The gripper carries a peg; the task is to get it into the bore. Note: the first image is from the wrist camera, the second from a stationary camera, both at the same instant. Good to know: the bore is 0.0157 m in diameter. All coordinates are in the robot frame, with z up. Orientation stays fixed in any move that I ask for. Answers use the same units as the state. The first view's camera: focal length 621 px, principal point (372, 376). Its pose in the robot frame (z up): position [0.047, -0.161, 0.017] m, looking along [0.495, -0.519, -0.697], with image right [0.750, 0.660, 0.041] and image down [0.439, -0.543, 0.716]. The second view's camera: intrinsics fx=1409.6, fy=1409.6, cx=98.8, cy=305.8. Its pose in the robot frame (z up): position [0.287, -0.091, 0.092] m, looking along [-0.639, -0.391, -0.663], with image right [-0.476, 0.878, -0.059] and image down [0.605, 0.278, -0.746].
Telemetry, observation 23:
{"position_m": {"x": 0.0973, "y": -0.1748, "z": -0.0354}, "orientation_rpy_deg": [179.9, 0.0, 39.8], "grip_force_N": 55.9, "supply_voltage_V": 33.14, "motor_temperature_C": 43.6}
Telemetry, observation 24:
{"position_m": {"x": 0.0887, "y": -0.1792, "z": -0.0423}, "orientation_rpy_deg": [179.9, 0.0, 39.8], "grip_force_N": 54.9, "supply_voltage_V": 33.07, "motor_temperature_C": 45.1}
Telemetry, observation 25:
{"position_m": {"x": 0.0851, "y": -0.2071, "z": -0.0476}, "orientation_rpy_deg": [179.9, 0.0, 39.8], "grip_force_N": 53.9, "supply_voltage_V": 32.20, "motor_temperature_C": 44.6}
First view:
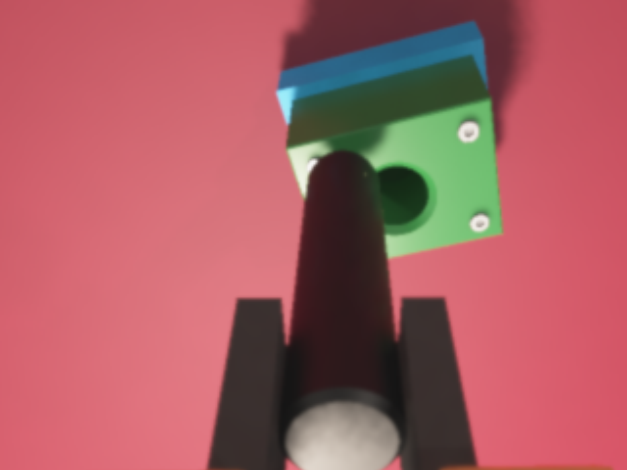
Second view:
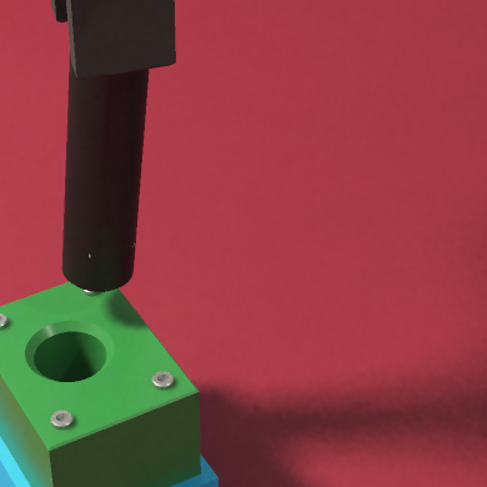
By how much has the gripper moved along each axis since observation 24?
{"x": -0.0036, "y": -0.0279, "z": -0.0053}

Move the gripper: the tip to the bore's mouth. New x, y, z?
{"x": 0.1005, "y": -0.2061, "z": -0.0570}

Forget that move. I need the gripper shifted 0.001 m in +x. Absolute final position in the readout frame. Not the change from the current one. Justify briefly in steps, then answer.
Now at {"x": 0.0851, "y": -0.2071, "z": -0.0476}
Move by {"x": 0.0010, "y": 0.0000, "z": 0.0000}
x: 0.0851 + 0.0010 = 0.0861
y: -0.2071 + 0.0000 = -0.2071
z: -0.0476 + 0.0000 = -0.0476
Answer: {"x": 0.0861, "y": -0.2071, "z": -0.0476}

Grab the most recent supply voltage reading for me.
32.20 V
